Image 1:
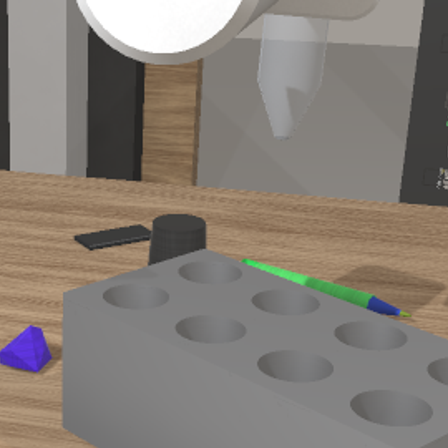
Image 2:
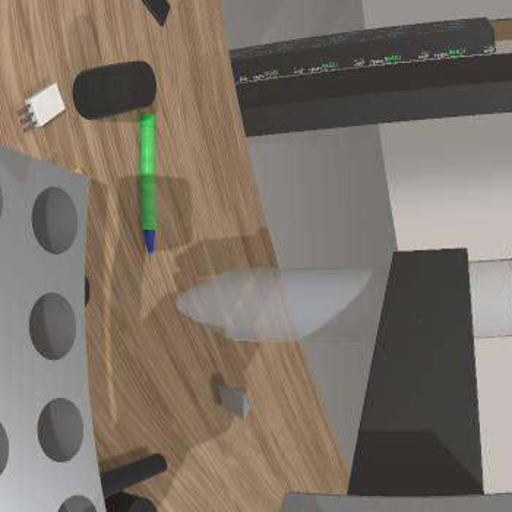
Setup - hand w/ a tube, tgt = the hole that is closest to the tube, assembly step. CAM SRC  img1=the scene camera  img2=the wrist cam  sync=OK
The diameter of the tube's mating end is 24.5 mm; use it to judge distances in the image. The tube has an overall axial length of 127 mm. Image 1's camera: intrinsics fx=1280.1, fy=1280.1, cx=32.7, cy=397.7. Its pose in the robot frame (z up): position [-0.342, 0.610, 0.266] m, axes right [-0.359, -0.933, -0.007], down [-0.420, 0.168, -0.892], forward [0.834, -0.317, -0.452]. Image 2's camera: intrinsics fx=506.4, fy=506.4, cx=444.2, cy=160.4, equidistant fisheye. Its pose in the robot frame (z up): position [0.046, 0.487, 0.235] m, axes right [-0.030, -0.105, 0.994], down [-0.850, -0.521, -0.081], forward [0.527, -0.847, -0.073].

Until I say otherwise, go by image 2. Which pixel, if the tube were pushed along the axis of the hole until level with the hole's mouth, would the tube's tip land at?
(61, 294)

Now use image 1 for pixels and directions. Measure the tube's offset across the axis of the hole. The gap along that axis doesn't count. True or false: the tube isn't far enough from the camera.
False

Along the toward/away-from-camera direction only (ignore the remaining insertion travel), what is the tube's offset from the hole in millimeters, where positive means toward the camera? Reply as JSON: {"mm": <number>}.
{"mm": -12.2}

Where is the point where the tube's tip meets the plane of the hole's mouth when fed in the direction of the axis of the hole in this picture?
(269, 289)

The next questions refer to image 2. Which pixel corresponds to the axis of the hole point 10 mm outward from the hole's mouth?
(68, 328)

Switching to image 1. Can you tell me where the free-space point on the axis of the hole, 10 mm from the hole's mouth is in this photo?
(287, 279)

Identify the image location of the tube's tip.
(282, 138)

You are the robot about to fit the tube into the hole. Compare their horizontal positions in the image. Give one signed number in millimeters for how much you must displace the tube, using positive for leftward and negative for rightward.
-6.8 mm

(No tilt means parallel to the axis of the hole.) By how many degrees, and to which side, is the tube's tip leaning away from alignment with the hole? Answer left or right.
2 degrees, left

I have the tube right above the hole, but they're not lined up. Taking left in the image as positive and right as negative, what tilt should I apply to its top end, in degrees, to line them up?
2°

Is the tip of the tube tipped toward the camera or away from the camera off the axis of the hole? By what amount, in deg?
toward, 2°

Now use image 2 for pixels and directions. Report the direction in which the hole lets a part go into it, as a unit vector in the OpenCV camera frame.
[-0.99, 0.08, 0.07]

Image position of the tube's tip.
(180, 302)

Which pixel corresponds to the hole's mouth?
(53, 326)

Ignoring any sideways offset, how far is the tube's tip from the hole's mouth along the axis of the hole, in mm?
64.7 mm

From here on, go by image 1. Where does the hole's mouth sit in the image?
(285, 302)

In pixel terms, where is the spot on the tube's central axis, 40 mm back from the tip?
(294, 34)

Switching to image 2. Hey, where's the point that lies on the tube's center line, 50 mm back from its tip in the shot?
(312, 305)
